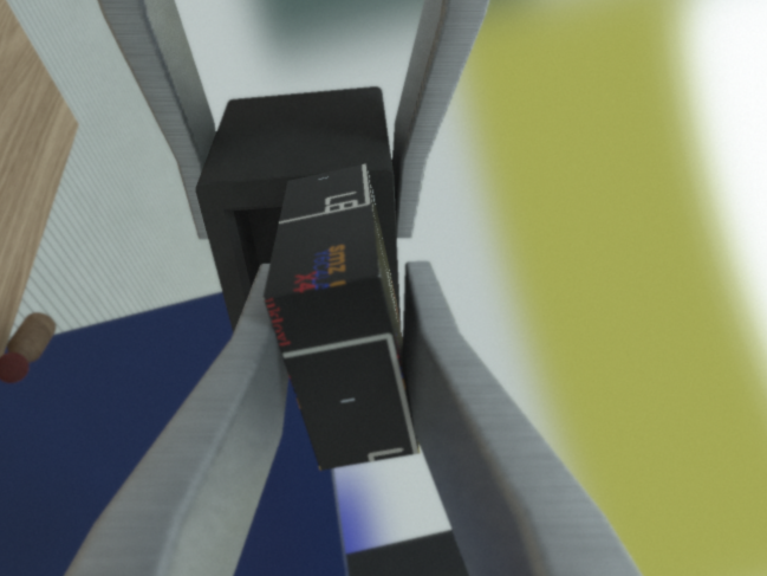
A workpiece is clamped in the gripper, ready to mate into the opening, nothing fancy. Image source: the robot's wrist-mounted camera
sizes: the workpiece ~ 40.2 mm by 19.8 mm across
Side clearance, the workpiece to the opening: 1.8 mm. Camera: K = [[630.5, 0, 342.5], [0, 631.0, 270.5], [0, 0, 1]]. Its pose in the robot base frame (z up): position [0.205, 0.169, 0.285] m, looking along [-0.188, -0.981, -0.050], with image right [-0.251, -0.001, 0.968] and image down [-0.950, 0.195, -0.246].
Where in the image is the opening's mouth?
(288, 277)
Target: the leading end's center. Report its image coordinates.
(345, 244)
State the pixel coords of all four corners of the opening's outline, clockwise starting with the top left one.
(232, 214), (321, 207), (337, 331), (260, 337)
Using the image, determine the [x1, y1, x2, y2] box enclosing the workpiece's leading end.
[287, 163, 396, 315]
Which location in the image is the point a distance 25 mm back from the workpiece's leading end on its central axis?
(345, 292)
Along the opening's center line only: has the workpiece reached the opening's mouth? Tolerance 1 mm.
no
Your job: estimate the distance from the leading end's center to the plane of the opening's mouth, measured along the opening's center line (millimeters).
6.3
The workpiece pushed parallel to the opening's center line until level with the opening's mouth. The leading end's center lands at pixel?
(344, 230)
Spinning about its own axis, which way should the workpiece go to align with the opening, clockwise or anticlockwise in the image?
It should go clockwise.
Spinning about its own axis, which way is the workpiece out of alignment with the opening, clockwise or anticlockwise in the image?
It's out anticlockwise.
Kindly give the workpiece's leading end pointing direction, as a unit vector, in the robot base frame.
[0.28, -0.96, 0.07]
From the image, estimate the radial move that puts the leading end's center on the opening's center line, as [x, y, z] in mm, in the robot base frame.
[-9.7, -6.8, -18.9]
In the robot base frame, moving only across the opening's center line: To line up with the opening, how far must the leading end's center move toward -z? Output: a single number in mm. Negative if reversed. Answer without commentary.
18.9
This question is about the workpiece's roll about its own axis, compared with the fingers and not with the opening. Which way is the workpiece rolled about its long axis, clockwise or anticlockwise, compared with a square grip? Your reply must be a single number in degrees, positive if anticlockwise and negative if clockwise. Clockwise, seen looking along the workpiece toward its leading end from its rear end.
12
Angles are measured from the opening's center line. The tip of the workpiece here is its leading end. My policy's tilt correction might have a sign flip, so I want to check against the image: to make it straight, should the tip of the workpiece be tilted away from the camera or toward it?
The tip should be tilted toward the camera.
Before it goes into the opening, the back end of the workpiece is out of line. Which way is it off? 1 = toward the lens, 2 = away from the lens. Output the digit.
1
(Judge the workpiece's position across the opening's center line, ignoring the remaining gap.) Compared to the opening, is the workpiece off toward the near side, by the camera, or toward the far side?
Toward the near side, 16.7 mm.
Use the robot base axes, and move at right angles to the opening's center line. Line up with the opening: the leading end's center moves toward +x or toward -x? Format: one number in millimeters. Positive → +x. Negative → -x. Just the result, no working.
-9.7
